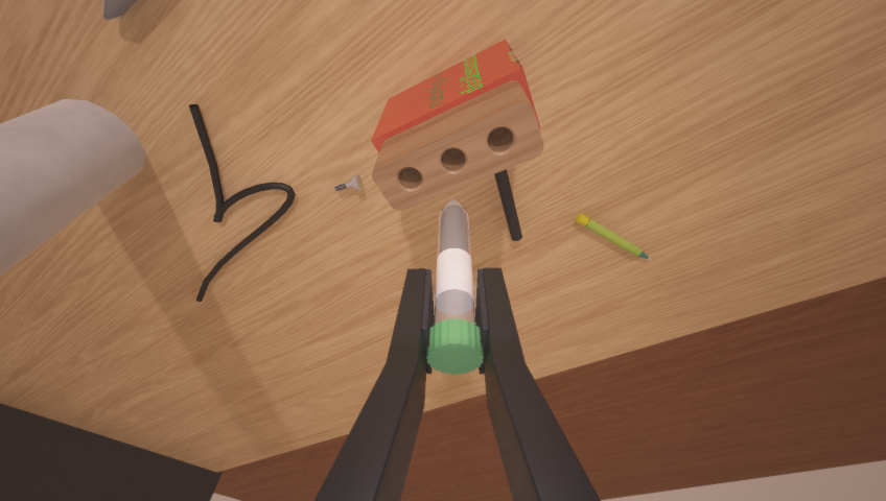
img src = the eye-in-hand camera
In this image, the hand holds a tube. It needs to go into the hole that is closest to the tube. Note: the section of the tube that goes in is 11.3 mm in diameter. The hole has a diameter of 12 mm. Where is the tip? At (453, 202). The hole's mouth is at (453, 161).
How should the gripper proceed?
It's lined up and straight, so slide it straight in.

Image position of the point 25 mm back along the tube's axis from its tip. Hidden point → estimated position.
(454, 241)

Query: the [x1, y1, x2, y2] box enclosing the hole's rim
[441, 149, 465, 172]

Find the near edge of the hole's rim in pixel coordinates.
(453, 149)

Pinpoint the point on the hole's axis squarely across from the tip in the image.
(453, 202)

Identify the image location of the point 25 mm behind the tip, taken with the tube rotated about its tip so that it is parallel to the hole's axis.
(454, 241)
